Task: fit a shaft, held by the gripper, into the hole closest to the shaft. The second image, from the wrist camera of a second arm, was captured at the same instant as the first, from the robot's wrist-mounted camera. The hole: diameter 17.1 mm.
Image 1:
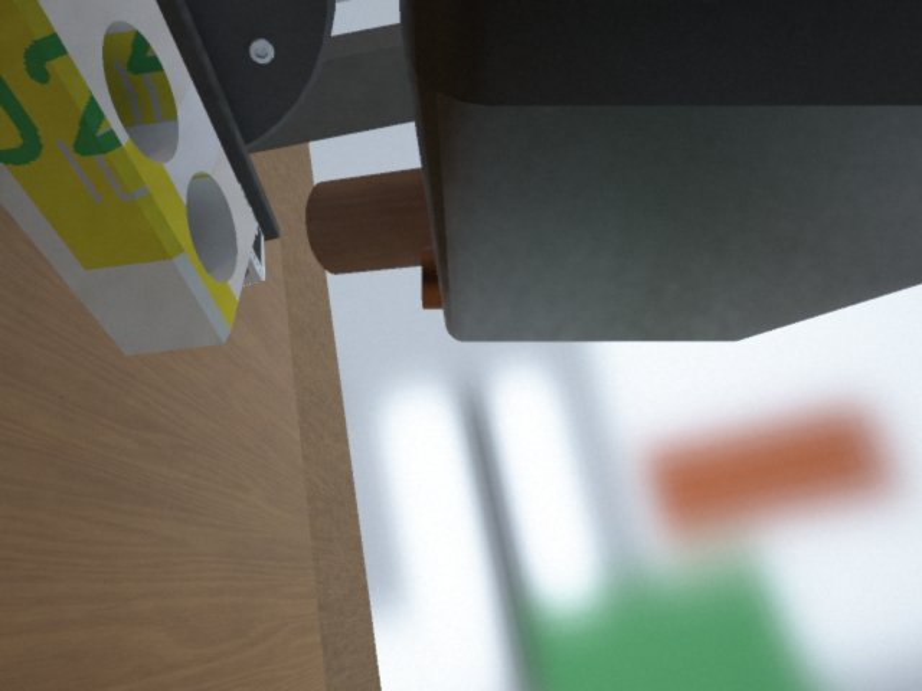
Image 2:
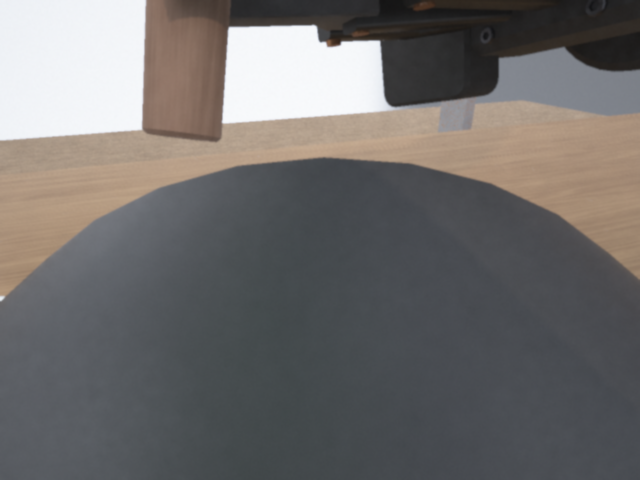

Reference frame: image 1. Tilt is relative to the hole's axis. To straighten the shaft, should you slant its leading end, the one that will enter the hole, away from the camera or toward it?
toward
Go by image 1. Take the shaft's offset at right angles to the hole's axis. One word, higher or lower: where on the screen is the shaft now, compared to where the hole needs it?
lower
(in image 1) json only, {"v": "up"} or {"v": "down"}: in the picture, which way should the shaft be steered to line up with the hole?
{"v": "up"}
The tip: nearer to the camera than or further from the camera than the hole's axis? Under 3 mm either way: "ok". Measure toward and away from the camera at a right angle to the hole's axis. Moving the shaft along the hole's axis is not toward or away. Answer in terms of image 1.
further
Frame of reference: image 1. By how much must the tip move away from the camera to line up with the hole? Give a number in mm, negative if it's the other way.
-7
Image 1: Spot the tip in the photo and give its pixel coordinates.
[325, 229]
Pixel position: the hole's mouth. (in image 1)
[214, 228]
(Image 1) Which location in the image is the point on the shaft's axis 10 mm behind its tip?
[382, 222]
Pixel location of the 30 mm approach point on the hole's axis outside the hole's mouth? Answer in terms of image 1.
[405, 203]
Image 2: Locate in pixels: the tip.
[182, 138]
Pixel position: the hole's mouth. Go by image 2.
[223, 207]
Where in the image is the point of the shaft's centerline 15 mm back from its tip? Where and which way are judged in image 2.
[186, 59]
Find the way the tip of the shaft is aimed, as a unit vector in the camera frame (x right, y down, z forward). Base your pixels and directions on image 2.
[-0.11, 0.98, 0.18]
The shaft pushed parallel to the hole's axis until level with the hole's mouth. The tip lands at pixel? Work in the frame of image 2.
[192, 212]
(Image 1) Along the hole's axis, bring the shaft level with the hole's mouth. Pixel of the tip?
[233, 241]
